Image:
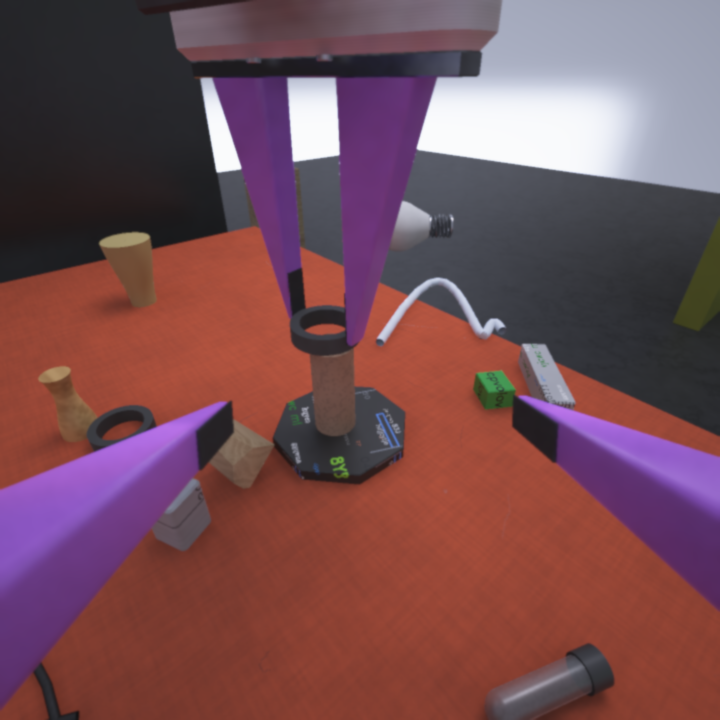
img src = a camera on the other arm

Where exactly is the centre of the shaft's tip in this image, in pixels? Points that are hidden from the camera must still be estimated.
(331, 344)

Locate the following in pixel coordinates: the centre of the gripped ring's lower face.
(326, 336)

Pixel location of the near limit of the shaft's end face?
(332, 357)

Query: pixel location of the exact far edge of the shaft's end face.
(330, 333)

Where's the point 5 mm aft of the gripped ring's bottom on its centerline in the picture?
(325, 328)

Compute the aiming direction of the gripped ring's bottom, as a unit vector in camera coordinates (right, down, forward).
[-0.01, 0.83, 0.55]

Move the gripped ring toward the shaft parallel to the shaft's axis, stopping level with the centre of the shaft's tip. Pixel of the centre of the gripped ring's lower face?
(326, 348)

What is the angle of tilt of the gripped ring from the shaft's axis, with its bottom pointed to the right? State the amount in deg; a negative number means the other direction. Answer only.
-0.9

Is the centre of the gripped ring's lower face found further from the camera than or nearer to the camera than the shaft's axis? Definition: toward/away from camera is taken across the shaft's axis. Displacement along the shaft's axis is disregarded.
nearer

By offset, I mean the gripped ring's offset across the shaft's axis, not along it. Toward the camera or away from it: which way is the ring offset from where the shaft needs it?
Toward

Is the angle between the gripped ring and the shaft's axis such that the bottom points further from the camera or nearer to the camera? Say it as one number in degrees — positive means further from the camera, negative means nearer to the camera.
0.4

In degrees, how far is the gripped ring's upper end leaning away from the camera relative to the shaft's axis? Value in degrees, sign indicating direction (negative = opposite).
-0.4
